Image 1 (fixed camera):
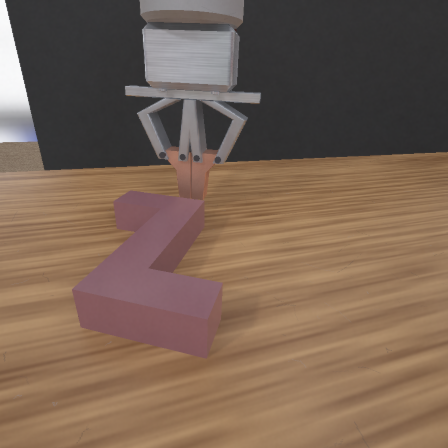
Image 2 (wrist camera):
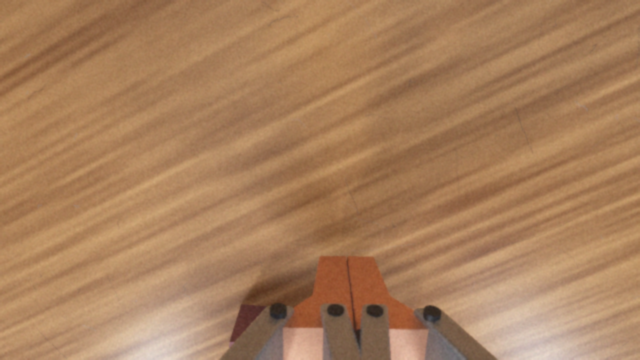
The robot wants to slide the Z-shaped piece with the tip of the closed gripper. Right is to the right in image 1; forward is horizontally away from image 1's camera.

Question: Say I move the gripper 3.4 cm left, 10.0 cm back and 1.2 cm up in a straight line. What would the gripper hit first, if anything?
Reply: The Z-shaped piece
